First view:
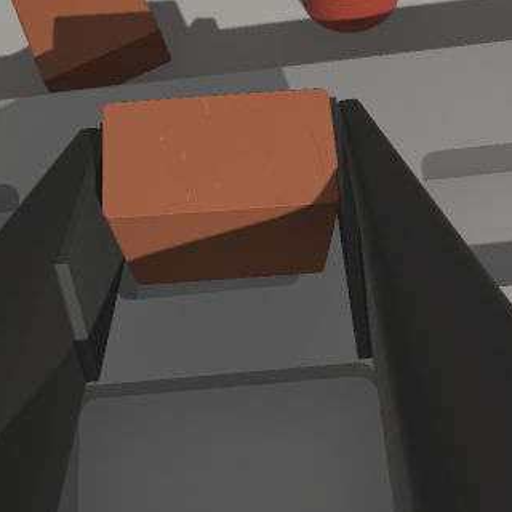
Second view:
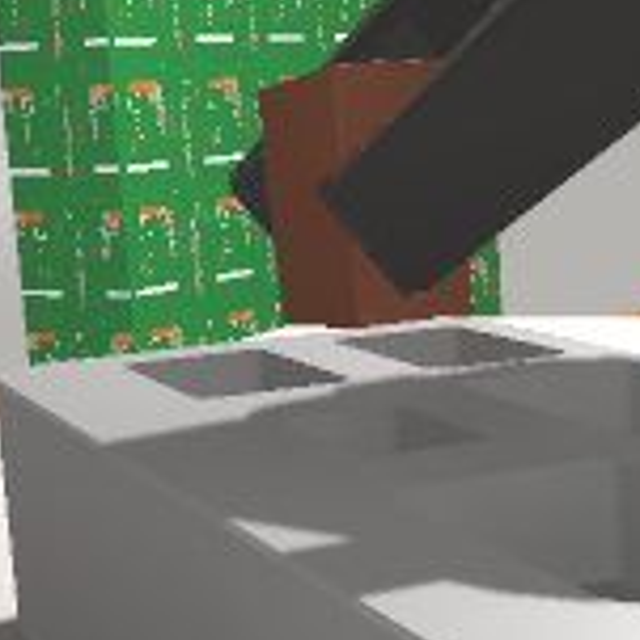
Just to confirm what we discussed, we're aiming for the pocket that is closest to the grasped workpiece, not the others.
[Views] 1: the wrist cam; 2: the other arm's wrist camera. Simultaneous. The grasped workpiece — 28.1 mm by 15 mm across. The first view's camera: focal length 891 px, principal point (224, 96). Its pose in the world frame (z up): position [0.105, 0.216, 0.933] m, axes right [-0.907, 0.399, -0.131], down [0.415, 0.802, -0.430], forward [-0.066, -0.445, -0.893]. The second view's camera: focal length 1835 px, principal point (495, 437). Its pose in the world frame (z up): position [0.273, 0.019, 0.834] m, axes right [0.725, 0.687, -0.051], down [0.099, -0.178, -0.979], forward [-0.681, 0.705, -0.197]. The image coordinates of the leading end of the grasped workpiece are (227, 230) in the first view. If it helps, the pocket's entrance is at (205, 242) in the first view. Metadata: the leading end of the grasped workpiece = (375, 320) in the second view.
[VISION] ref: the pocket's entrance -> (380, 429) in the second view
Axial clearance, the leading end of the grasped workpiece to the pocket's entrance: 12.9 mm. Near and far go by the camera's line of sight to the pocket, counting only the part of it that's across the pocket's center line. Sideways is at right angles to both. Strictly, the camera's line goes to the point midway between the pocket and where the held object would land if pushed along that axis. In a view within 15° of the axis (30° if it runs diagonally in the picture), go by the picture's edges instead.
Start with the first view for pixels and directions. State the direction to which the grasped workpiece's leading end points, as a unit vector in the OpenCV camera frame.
[0.04, 0.45, 0.89]

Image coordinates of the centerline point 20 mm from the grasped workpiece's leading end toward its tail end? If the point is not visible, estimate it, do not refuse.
(222, 182)

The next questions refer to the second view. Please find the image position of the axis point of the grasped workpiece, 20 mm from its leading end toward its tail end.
(357, 160)

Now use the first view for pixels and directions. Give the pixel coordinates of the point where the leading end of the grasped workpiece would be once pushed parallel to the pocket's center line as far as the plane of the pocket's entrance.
(237, 253)

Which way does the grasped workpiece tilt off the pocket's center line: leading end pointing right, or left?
left

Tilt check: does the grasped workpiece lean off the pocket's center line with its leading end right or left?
left

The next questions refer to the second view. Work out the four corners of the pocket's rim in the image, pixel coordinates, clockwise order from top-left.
(274, 420), (394, 404), (495, 438), (363, 458)

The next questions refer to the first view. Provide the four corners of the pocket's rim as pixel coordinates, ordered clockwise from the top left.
(117, 203), (290, 185), (300, 284), (118, 301)

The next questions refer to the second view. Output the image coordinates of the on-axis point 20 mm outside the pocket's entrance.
(369, 268)

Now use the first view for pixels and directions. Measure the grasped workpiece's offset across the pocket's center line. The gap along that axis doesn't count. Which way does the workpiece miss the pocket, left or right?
right

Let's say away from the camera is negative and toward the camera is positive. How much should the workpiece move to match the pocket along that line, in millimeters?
-4.1 mm

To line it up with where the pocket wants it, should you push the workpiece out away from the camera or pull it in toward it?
Push out

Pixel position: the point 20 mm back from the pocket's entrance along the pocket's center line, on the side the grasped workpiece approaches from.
(185, 203)

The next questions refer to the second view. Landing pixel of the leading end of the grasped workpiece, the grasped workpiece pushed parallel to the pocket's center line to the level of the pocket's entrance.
(381, 420)

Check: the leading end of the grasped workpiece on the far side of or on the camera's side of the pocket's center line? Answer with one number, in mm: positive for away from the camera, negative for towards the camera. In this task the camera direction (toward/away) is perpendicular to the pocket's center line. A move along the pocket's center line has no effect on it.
5.6
